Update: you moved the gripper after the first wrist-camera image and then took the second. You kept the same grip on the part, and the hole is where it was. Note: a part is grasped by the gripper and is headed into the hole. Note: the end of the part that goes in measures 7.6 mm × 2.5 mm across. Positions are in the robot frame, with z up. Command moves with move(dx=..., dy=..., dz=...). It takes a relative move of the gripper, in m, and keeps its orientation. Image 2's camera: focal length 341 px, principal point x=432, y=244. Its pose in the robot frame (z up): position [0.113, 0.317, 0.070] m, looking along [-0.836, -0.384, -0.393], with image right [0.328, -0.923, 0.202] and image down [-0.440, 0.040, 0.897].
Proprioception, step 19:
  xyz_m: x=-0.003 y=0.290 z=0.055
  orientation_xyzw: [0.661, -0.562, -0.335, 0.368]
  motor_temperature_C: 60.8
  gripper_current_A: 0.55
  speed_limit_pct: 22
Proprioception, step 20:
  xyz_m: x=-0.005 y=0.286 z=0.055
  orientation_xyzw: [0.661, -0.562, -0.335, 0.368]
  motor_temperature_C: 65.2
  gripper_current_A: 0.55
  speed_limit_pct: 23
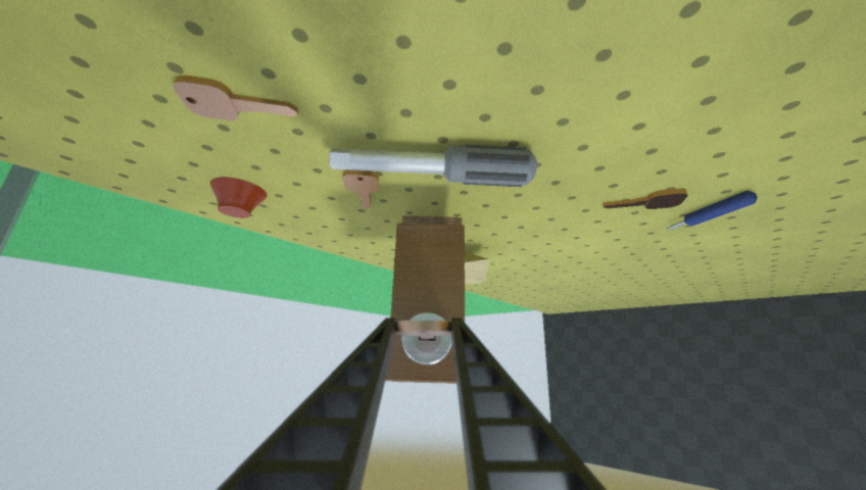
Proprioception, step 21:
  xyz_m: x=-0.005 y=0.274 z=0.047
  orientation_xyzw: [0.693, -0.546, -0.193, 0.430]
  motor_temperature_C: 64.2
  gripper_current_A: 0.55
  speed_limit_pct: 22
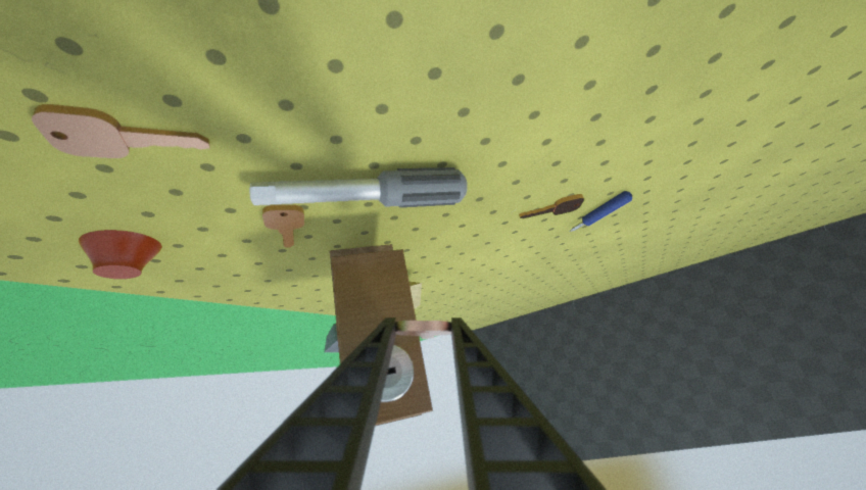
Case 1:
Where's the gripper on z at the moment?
0.047
